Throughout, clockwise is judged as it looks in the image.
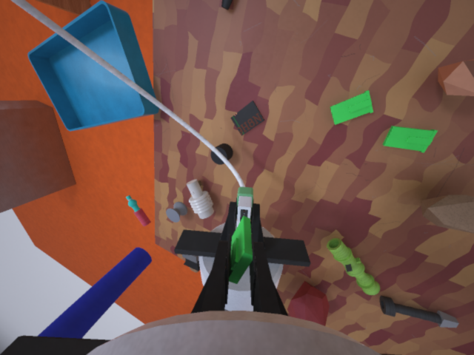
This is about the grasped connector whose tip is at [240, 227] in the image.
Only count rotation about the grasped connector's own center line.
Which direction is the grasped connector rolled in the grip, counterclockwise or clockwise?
clockwise
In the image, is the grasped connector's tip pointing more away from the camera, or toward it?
away
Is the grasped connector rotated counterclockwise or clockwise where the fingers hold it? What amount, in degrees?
clockwise, 23 deg
